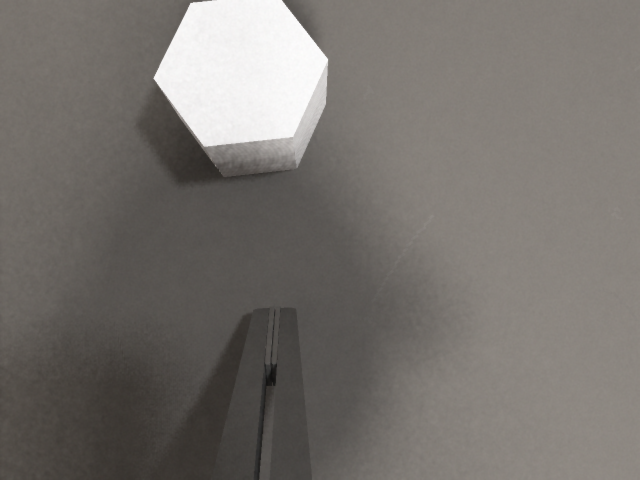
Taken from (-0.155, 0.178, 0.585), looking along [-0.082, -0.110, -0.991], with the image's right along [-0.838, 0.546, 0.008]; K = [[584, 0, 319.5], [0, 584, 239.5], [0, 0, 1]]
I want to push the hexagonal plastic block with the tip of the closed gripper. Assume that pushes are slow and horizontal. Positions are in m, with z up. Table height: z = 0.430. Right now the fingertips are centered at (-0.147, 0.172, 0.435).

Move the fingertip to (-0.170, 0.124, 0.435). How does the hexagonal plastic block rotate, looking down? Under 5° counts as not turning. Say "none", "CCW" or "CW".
none

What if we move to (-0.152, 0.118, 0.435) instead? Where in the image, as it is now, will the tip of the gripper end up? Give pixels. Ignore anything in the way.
(181, 132)

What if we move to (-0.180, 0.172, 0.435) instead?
(383, 246)

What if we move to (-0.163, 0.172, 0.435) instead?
(330, 280)
